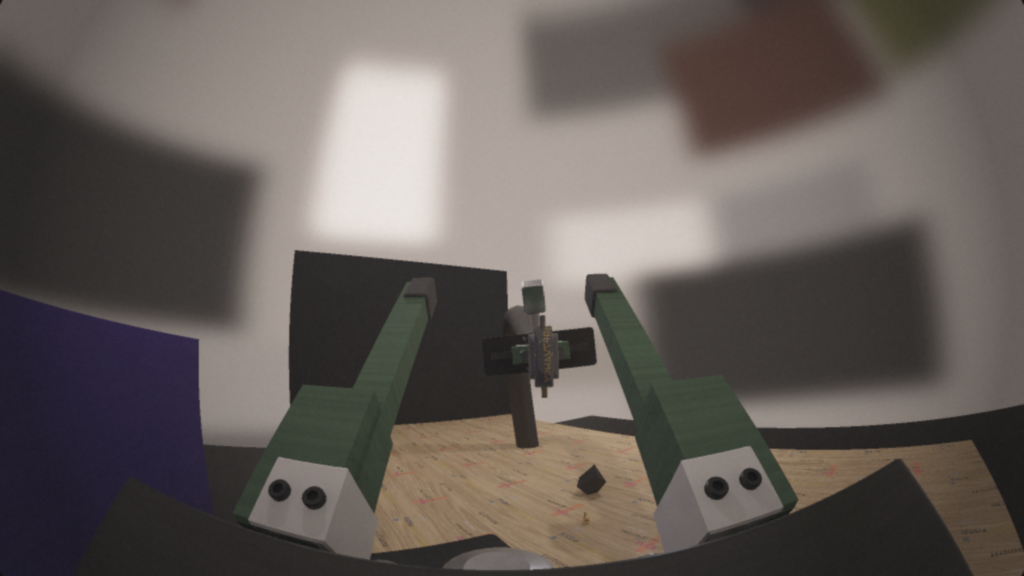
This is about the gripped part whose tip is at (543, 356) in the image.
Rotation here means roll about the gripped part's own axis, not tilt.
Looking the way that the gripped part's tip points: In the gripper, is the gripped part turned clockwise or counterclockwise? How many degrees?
Counterclockwise, 4.3 degrees
